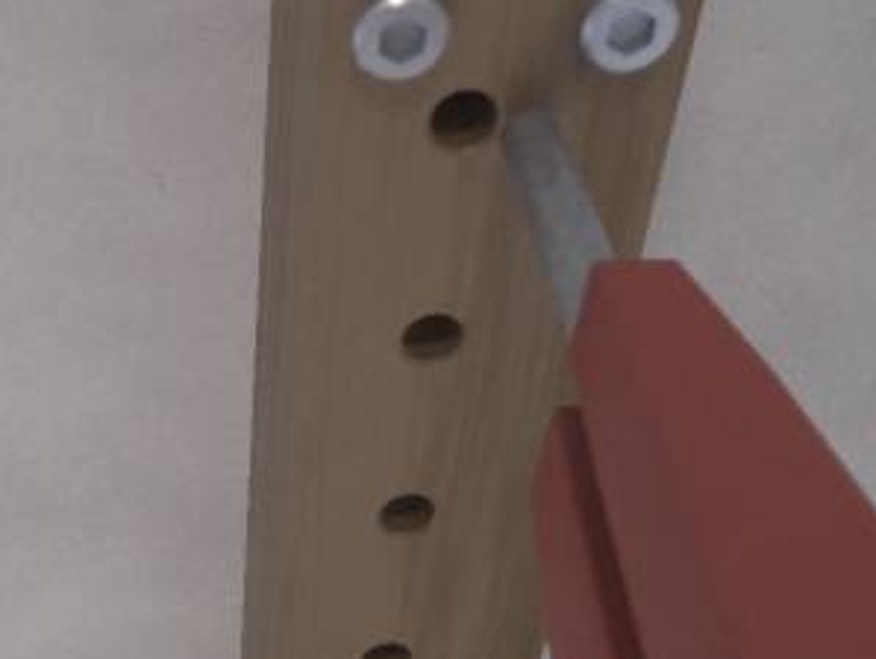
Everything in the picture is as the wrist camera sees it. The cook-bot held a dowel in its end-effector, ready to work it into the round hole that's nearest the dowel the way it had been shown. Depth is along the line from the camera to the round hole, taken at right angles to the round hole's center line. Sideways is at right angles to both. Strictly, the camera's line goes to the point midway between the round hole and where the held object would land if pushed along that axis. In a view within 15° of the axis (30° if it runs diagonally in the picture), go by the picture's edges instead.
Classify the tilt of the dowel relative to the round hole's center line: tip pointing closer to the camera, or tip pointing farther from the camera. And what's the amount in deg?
Closer, 4 degrees
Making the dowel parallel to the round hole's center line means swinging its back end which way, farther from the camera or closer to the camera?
Closer
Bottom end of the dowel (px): [529, 136]
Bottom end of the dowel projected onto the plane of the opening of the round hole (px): [522, 120]
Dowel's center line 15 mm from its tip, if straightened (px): [580, 258]
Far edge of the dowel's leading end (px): [538, 159]
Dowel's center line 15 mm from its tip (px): [579, 269]
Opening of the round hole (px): [465, 122]
